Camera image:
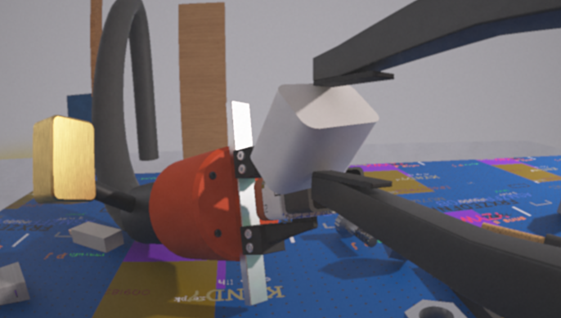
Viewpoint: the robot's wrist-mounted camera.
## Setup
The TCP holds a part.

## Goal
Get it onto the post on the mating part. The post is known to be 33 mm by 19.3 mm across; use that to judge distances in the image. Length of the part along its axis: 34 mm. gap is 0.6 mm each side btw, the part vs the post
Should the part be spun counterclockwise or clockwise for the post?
Clockwise

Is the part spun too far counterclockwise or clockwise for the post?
Counterclockwise

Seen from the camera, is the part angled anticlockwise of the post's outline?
Yes

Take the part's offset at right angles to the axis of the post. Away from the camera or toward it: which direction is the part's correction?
Away from the camera.

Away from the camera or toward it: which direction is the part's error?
Toward the camera.

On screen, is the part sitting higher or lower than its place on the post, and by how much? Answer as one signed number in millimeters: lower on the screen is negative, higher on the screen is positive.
+13.3 mm

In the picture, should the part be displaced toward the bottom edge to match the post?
Yes

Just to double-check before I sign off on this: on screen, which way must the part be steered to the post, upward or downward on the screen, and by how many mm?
Downward, 13.3 mm

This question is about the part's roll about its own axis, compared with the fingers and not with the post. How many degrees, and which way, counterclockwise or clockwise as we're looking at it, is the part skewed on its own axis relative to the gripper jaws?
9 degrees counterclockwise

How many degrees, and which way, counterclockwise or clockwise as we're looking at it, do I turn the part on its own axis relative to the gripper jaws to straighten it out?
9 degrees clockwise

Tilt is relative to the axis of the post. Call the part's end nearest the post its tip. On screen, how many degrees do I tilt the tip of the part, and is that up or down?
33°, up
